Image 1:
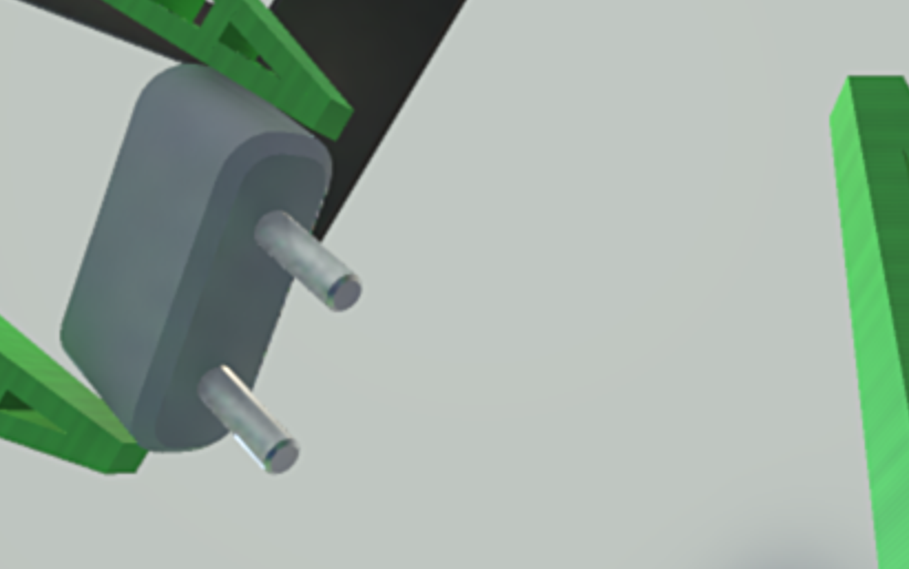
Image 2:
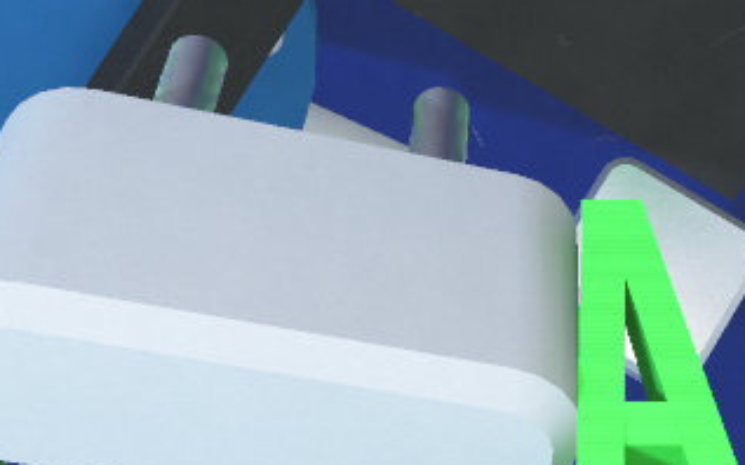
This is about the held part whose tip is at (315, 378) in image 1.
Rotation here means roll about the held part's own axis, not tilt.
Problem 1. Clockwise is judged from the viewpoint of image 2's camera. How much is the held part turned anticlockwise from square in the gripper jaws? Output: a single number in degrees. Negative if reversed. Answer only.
-16.2
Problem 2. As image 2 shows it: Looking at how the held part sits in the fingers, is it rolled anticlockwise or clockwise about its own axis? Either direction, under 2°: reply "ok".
clockwise
